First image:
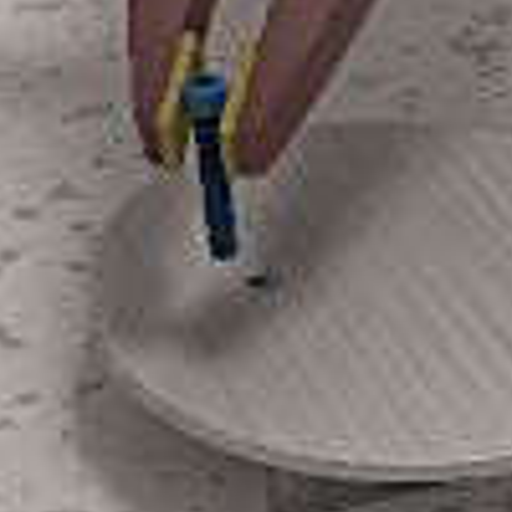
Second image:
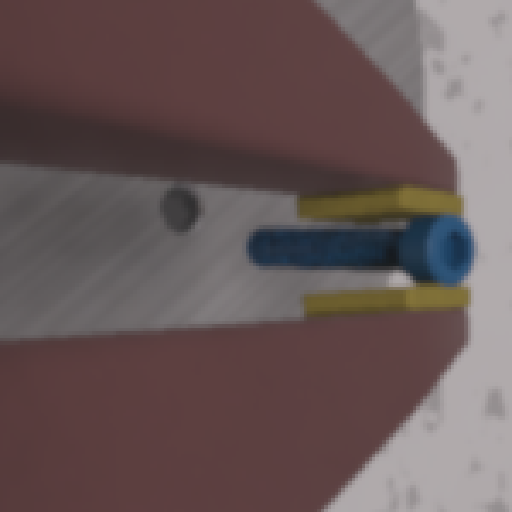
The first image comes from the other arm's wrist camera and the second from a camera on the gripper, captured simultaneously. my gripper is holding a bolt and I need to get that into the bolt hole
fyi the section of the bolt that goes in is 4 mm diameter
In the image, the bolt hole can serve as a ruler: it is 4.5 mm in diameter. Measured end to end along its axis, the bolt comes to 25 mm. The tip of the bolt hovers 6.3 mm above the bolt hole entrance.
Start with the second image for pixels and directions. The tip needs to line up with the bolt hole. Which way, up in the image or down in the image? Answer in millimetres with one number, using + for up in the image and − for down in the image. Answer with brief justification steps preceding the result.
Tip at [260, 247], bolt hole at [182, 209]
Gap along the axis ≈ 6.3 mm
Pushed straight in, it lands at [219, 252]
Its miss has a component of 48.2 px down in the image
Scale that way ≈ 10.2 px/mm
Offset = 48.2 / 10.2 = 4.7 mm
Final answer: 4.7

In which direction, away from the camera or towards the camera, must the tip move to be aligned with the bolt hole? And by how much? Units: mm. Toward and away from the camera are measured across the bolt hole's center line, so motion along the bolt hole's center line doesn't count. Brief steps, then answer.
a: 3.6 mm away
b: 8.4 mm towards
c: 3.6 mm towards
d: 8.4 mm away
The second image: tip at [260, 247], bolt hole at [182, 209]
The first image: tip at [224, 253], bolt hole at [263, 279]
Let g be the gap along the axis, d the offset away from the second image's camera, and s the offset downward in the second image
s ≈ 4.7 mm
In the second image it looks 6.6 mm out along the axis: 0.61 g + 0.79 d - 0.02 s = 6.6
In the first image it looks 3.6 mm out along the axis: 0.83 g - 0.55 d + 0.08 s = 3.6
Solving: g = 6.3 mm, d = 3.6 mm
Final answer: c

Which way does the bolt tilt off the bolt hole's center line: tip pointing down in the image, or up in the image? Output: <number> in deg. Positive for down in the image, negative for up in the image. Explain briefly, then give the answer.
Tip at [260, 247]
20 mm back along its center line: [409, 249]
If it were straight, that would be at [409, 229]
The difference has a component of 20.2 px down in the image
At about 11.45 px/mm, that's 20.2 / 11.45 = 1.8 mm
Its tail end leans asin(1.8 / 20) = 5° that way, so its tip points up in the image
Final answer: -5

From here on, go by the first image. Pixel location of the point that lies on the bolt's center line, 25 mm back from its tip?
[203, 84]

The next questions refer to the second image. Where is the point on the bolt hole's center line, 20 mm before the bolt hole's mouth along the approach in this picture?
[322, 187]

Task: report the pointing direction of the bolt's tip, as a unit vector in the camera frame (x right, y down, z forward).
[-0.75, -0.02, 0.67]

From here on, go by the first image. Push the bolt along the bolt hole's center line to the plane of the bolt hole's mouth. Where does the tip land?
[224, 292]

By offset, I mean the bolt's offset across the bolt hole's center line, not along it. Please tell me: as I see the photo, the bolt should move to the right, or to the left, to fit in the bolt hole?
To the right

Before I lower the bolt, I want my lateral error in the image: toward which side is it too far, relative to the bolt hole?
The left.
